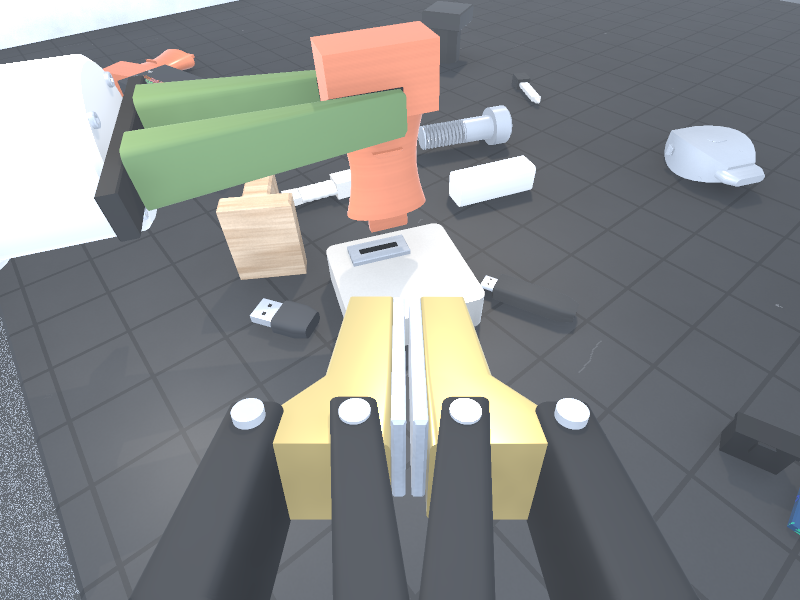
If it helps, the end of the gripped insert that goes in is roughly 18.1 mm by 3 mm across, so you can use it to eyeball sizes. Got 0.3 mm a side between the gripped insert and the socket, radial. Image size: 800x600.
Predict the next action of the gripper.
Shift the gripped insert 5.3 mm left and 3.8 mm toward the camera. Then push it straight in.
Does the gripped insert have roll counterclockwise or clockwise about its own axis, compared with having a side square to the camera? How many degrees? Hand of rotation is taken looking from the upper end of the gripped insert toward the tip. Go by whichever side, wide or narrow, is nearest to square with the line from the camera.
Counterclockwise, 15 degrees
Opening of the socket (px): [378, 247]
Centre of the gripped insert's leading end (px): [388, 226]
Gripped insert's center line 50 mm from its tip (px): [380, 123]
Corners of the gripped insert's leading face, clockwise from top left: [370, 229], [404, 220], [406, 224], [371, 232]
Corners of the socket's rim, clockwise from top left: [358, 249], [395, 241], [398, 246], [360, 254]
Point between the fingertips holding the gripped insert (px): [395, 99]
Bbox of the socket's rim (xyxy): [358, 241, 398, 254]
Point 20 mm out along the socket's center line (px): [376, 213]
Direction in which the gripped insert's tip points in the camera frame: [0.04, 0.69, 0.72]
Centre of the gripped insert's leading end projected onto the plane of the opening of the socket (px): [389, 242]
